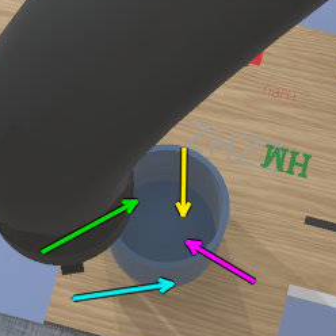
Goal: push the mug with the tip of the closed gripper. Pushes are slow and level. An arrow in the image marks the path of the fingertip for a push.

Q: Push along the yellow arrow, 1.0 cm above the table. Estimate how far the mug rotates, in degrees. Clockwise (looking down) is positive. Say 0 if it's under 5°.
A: 34
